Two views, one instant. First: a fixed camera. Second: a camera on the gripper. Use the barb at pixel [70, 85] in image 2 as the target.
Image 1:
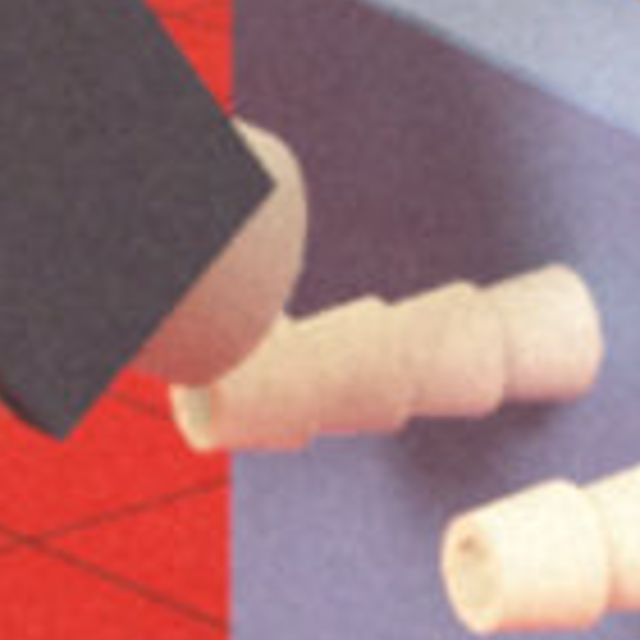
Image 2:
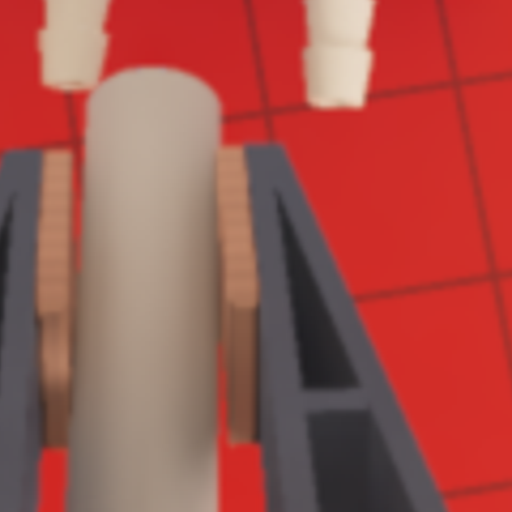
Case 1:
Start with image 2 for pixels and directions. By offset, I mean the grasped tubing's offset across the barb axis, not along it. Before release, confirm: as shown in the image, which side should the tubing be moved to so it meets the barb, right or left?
Left
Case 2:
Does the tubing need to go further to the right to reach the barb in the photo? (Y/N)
N
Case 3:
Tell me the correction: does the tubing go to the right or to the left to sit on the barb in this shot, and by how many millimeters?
To the left, 7 millimeters
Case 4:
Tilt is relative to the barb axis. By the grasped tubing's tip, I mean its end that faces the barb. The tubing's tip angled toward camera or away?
away
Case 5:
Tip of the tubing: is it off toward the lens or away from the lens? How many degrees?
Away from the lens, 28°
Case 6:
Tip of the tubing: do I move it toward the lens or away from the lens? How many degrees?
Toward the lens, 28°
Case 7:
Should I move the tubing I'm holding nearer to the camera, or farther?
I should move it farther.
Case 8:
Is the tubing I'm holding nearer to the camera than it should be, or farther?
It's nearer than it should be.
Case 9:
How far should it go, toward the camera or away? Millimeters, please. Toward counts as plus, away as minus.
-9 mm
